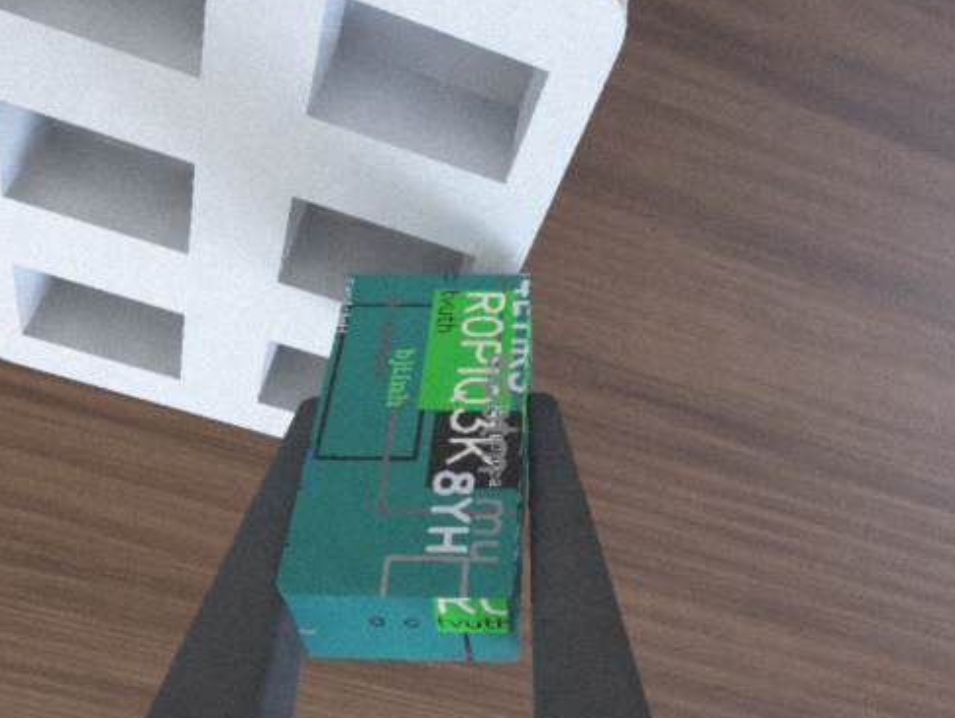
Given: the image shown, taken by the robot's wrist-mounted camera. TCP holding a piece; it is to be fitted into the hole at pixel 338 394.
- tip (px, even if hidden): [444, 312]
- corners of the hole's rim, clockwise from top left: [267, 339], [425, 386], [402, 444], [256, 402]
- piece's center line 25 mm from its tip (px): [427, 438]
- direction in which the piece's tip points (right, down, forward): [0.05, -0.77, 0.63]
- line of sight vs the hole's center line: 51°
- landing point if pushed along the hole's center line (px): [447, 301]
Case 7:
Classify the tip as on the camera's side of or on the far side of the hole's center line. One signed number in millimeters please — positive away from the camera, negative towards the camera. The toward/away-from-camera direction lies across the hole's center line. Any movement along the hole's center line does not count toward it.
-29.3
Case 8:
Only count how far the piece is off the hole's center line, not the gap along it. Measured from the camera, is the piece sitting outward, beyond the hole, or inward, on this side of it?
Inward
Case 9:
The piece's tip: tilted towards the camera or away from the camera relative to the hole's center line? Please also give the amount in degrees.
2° away
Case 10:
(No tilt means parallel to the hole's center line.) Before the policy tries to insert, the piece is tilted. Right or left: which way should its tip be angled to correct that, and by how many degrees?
Right, 3 degrees
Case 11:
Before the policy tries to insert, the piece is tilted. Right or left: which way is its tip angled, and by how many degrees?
Left, 3 degrees
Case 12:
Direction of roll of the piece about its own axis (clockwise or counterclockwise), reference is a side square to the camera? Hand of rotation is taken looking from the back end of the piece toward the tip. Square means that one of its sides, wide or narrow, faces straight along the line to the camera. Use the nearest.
counterclockwise
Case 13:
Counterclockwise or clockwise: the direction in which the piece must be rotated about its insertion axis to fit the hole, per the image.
clockwise
